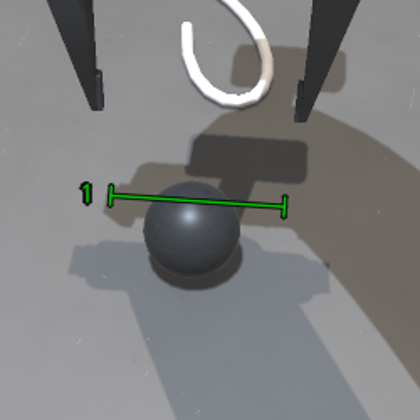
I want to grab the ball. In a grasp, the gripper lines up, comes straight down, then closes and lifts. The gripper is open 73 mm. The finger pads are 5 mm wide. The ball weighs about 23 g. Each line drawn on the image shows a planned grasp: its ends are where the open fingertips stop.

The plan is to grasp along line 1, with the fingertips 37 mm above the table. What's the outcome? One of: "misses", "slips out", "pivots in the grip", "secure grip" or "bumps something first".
slips out
